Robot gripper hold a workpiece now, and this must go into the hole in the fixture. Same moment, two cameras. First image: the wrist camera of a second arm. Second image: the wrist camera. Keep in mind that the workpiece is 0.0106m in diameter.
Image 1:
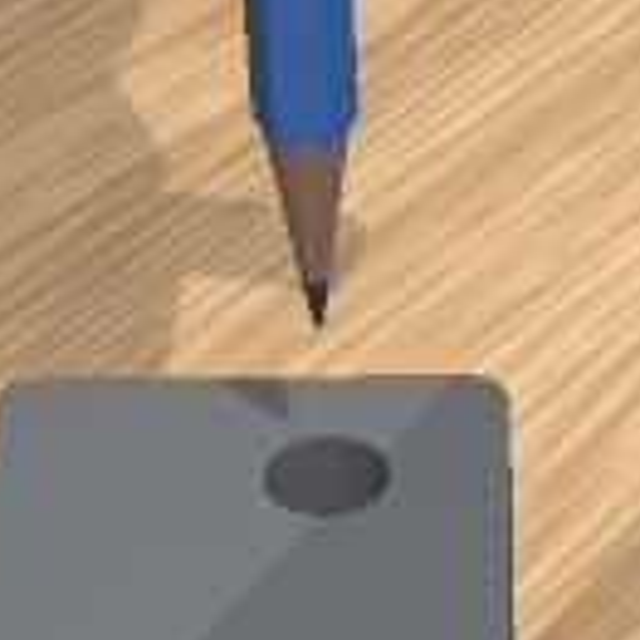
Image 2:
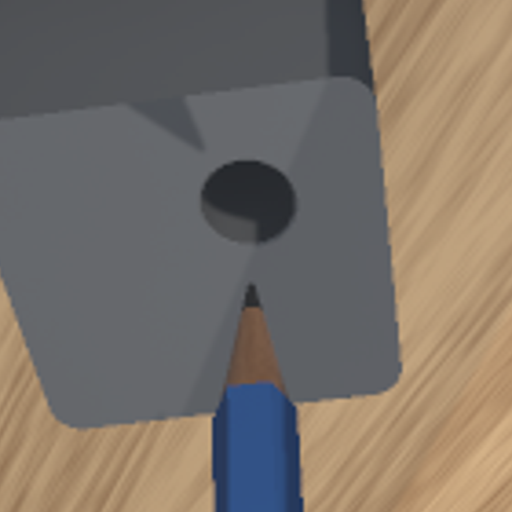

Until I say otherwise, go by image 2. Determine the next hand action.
It's lined up and straight, so guide it straight in.
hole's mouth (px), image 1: (325, 473)
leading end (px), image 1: (318, 324)
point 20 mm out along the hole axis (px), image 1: (315, 321)
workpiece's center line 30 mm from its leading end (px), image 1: (302, 73)
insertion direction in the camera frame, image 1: [0.06, 0.78, 0.63]
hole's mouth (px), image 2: (247, 204)
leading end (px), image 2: (251, 286)
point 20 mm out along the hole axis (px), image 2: (250, 292)
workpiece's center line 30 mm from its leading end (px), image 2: (255, 441)
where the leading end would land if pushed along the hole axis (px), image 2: (248, 202)
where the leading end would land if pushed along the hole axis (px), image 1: (327, 471)
